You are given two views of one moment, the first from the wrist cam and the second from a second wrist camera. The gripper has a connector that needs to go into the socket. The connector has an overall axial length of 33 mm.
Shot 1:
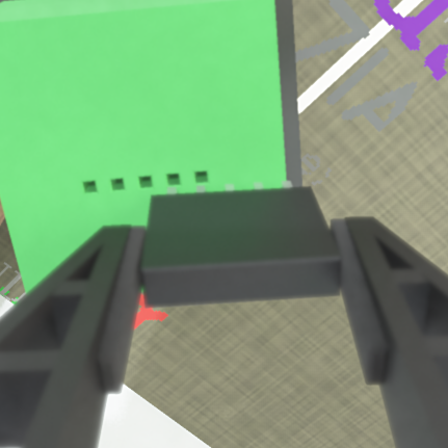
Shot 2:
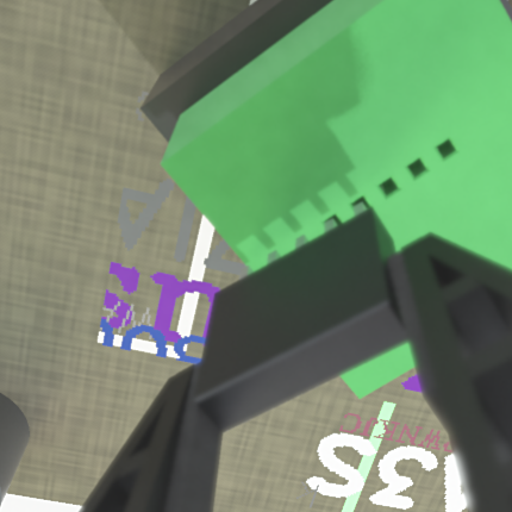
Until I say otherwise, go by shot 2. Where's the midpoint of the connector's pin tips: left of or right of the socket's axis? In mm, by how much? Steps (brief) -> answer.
Tip at [302, 240], socket at [388, 187]
Gap along the axis ≈ 2.3 mm
Pushed straight in, it lands at [302, 234]
Its miss has a component of 94.4 px left
Scale that way ≈ 6.53 px/mm
Offset = 94.4 / 6.53 = 14.5 mm
So: Left, 14.5 mm

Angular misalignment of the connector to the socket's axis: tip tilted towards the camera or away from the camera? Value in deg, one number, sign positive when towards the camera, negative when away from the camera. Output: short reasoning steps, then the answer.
Tip at [302, 240]
30 mm back along its center line: [301, 356]
If it were straight, that would be at [310, 346]
The difference has a component of 7.9 px away from the camera
At about 7.13 px/mm, that's 7.9 / 7.13 = 1.1 mm
Its back end leans asin(1.1 / 30) = 2° that way, so its tip points towards the camera
So: +2

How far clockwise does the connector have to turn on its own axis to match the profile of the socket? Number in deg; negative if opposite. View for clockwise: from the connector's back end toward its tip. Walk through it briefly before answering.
Across its tip, its midline runs from [243, 273] to [364, 205]
Matched to the socket, that would run from [245, 276] to [362, 202]
So it's rolled about 3° clockwise
So: -3

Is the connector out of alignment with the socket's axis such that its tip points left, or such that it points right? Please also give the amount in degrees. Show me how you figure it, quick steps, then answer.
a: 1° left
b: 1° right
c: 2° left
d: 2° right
Tip at [302, 240]
30 mm back along its center line: [301, 356]
If it were straight, that would be at [310, 346]
The difference has a component of 11.0 px left
At about 8.41 px/mm, that's 11.0 / 8.41 = 1.3 mm
Its back end leans asin(1.3 / 30) = 2° that way, so its tip points right
So: d

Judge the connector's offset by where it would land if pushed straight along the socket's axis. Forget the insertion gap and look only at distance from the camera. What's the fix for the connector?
Move it toward the camera.

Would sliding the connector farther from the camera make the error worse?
Yes
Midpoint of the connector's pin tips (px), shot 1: [229, 187]
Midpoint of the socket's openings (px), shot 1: [145, 182]
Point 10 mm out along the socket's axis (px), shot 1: [138, 206]
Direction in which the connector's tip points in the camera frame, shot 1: [-0.07, -0.41, 0.91]
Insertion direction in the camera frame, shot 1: [-0.02, -0.43, 0.90]
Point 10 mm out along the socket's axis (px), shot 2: [398, 212]
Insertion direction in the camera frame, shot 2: [-0.04, -0.47, 0.88]
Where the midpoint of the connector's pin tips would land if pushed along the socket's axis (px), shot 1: [229, 182]

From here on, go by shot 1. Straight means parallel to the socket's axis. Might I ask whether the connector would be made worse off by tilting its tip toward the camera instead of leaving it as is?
No
